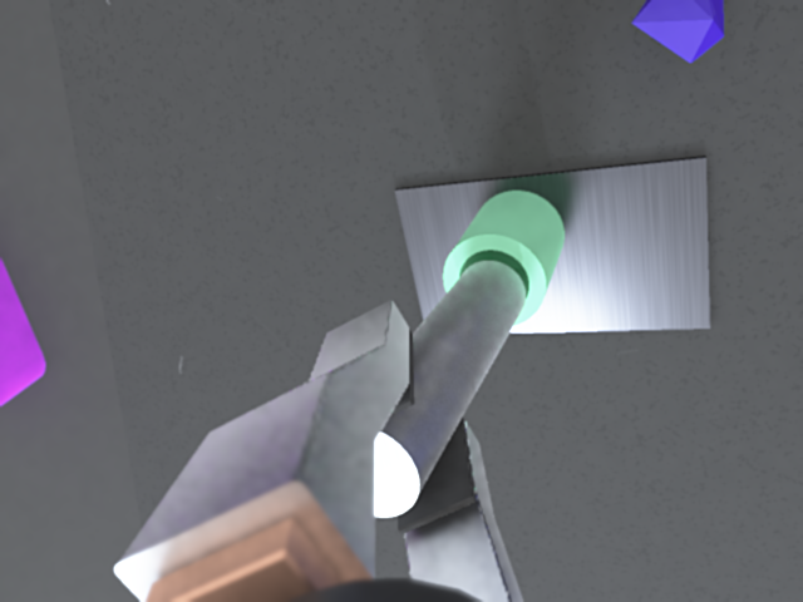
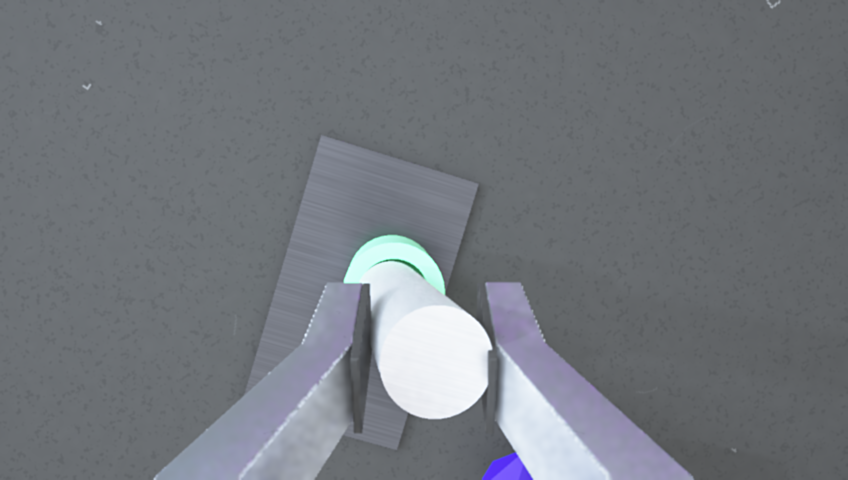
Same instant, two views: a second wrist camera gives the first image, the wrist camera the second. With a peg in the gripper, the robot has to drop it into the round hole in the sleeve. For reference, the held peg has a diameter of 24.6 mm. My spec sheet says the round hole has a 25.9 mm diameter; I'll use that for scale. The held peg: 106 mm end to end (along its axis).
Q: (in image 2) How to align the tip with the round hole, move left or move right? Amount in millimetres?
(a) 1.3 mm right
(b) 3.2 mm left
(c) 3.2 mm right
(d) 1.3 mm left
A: a
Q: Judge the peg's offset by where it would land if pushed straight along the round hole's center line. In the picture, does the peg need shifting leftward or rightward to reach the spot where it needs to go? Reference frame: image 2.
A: It needs shifting rightward.
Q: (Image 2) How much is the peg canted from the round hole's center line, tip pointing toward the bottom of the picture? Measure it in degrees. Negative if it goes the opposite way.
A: 0.3
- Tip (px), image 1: (491, 293)
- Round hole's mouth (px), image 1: (493, 282)
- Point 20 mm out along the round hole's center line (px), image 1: (480, 309)
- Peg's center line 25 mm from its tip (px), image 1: (471, 323)
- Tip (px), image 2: (390, 295)
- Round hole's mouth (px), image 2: (393, 293)
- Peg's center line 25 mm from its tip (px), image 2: (397, 306)
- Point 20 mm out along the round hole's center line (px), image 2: (394, 301)
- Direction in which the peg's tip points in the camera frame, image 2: [-0.14, -0.06, 0.99]
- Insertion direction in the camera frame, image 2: [-0.06, -0.06, 1.00]
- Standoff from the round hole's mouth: 6.0 mm
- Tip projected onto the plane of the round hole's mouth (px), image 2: (390, 293)
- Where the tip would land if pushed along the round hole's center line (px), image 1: (495, 286)
